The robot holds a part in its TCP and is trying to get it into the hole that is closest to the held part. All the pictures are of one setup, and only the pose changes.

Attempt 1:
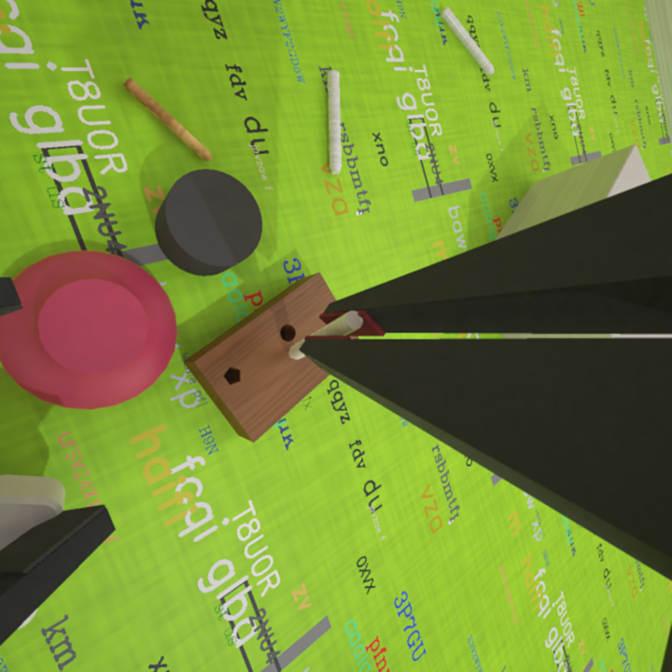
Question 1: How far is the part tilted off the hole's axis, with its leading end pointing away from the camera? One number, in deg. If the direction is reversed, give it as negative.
4
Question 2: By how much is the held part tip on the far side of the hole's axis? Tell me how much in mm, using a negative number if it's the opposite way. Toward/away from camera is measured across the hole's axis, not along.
0.3
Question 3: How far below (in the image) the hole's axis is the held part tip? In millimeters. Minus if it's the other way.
9.2
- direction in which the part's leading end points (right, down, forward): [-0.45, 0.24, 0.86]

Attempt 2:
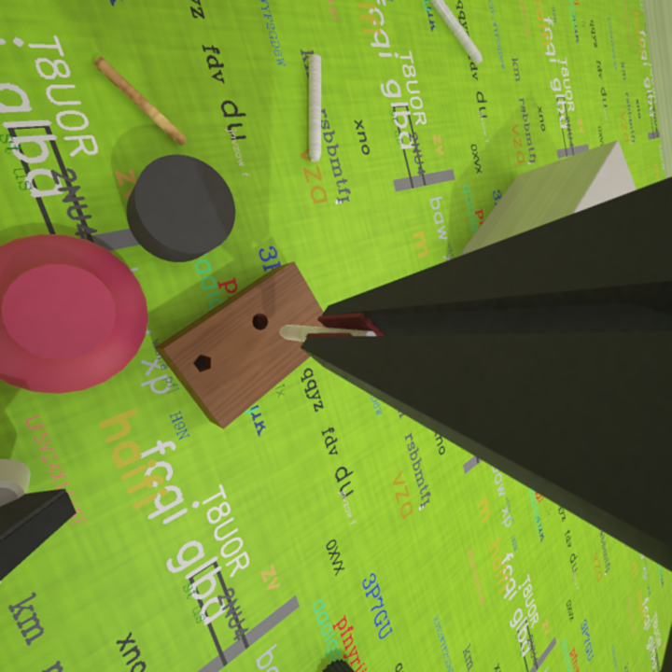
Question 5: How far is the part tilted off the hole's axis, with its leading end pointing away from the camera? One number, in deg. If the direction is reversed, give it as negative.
-5
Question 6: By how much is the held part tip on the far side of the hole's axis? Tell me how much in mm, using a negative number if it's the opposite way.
5.7
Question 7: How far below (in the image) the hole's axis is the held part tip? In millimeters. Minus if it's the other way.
4.7
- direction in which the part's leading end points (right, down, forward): [-0.63, -0.06, 0.77]

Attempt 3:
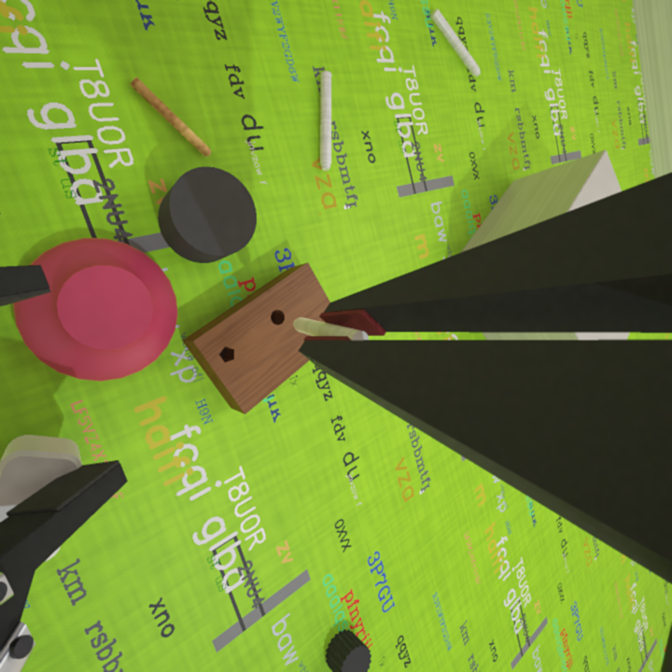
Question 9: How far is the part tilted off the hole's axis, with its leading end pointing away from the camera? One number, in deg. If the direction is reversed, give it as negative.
7
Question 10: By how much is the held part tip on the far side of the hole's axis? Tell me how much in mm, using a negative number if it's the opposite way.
-2.2
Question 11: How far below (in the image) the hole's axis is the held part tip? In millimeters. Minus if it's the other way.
3.4
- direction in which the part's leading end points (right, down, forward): [-0.46, -0.13, 0.88]

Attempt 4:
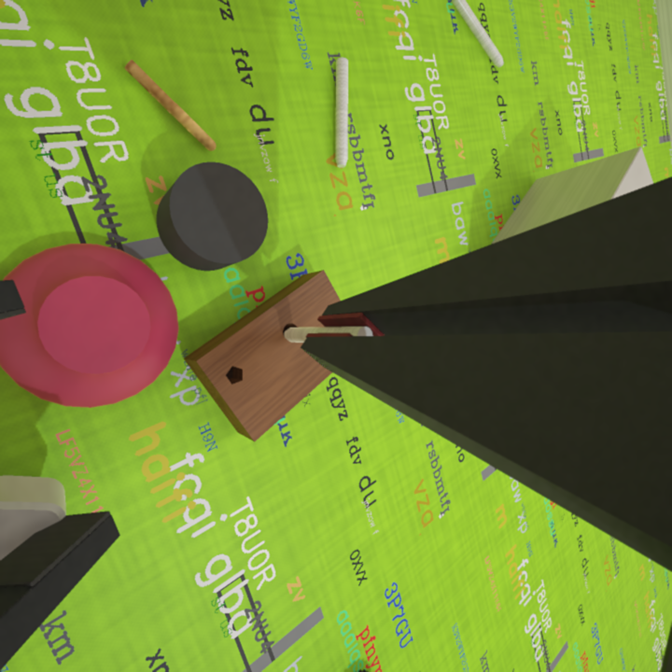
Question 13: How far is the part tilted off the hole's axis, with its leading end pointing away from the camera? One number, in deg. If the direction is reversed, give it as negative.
0
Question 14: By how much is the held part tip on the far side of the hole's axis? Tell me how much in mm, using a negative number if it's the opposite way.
-1.2
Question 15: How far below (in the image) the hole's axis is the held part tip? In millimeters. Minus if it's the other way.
1.2
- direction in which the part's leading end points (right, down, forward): [-0.56, -0.01, 0.83]

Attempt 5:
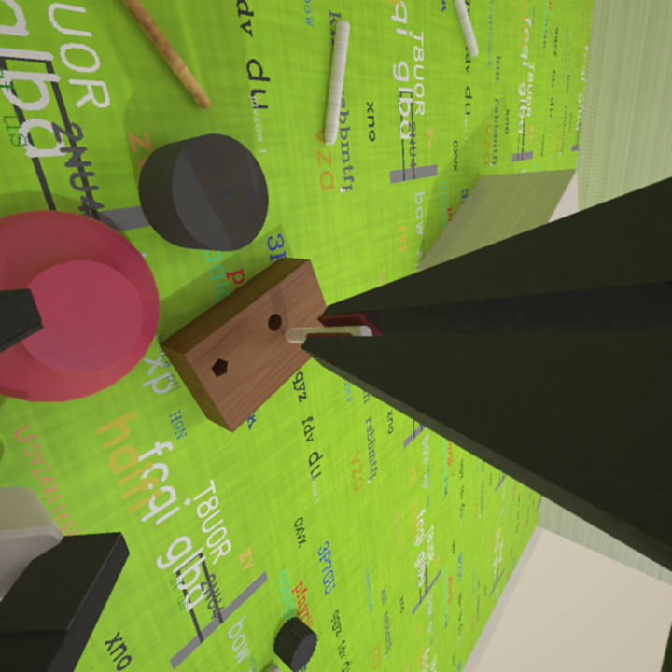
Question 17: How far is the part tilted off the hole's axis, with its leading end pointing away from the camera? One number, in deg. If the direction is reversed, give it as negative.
17
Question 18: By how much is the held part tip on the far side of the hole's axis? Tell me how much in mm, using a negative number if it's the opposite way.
7.5
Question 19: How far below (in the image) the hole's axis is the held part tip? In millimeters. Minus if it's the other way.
3.9
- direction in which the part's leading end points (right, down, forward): [-0.55, 0.00, 0.83]

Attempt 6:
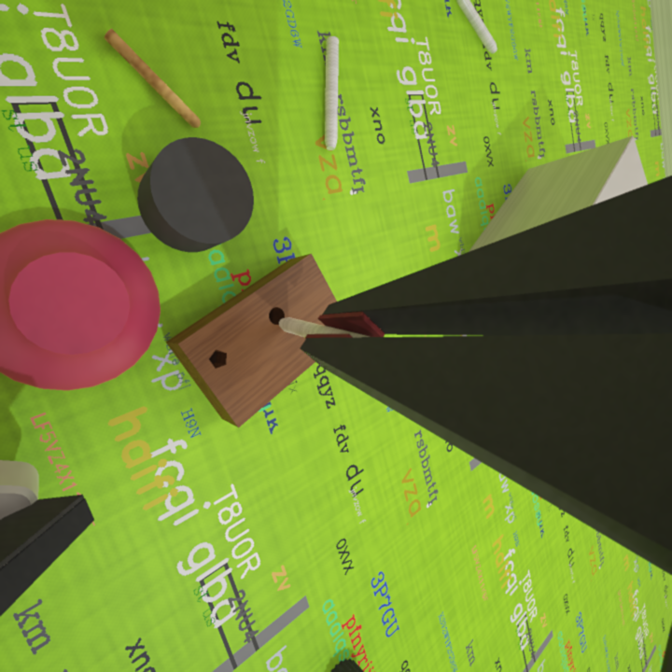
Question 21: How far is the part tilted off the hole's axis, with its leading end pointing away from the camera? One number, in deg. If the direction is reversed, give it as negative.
-5
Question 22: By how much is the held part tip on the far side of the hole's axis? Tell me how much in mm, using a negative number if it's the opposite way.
2.6
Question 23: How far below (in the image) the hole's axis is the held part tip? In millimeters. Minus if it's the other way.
3.2
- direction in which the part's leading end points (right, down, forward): [-0.65, -0.17, 0.74]
